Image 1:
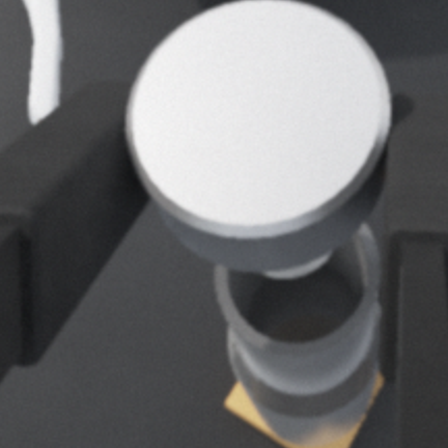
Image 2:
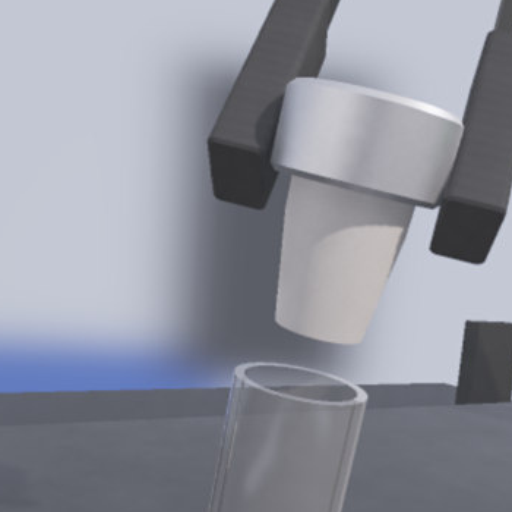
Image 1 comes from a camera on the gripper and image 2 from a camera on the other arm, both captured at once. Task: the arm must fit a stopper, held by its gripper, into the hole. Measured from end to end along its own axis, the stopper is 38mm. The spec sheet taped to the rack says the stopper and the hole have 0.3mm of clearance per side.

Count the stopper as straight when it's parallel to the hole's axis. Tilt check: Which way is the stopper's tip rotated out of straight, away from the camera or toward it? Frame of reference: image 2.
The tip is rotated 3° away from the camera.
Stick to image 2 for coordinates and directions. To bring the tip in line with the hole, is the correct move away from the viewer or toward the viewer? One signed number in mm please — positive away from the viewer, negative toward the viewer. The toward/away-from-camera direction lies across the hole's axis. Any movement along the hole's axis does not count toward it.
3.8
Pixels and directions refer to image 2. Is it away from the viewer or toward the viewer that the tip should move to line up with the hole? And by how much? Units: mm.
3.8 mm away
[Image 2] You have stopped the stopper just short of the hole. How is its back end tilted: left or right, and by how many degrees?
Right, 2°
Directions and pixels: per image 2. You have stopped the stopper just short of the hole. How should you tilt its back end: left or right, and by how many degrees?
Left, 2°
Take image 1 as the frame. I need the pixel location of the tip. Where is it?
[287, 223]
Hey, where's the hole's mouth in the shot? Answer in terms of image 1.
[298, 269]
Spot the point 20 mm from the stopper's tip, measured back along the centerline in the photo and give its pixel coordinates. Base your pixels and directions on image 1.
[273, 168]
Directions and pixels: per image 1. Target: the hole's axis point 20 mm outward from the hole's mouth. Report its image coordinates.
[292, 231]
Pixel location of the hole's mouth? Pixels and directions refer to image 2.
[301, 382]
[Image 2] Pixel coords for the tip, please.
[318, 329]
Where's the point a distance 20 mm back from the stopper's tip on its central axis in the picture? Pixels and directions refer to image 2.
[348, 213]
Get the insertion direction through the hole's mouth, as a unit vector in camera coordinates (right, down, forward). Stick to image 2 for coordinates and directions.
[-0.20, 0.95, 0.24]
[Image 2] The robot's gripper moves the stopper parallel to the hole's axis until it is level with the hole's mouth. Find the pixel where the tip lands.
[306, 388]
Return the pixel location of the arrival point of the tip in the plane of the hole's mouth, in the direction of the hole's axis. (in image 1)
[290, 244]
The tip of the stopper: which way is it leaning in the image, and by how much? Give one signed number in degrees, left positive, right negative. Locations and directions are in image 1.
-3°
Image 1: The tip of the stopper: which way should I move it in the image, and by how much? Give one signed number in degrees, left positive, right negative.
3°
